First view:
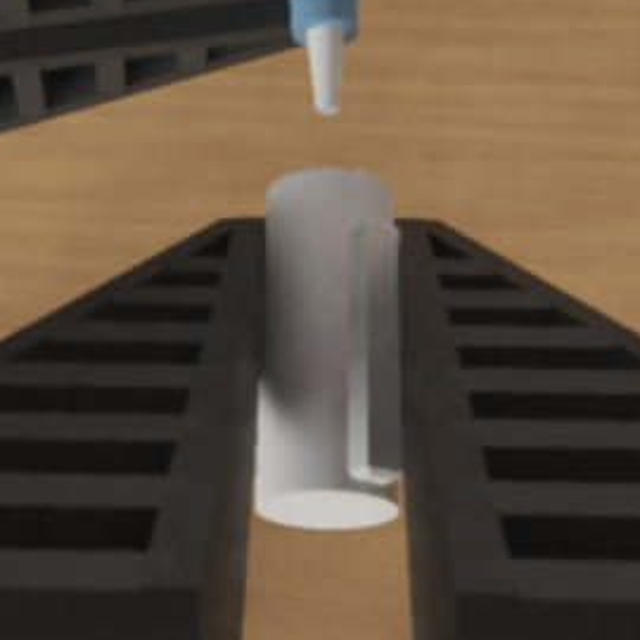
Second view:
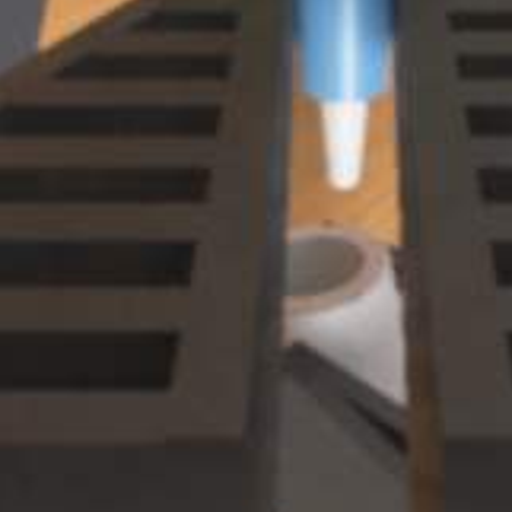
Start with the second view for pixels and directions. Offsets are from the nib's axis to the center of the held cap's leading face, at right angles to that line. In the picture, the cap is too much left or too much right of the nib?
Too much left
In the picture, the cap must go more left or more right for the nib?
More right
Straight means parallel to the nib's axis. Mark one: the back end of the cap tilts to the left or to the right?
right
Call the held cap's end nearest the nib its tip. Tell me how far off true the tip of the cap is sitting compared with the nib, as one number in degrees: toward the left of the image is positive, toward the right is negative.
8°
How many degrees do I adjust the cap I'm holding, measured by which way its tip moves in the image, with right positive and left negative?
8°
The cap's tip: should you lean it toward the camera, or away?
toward
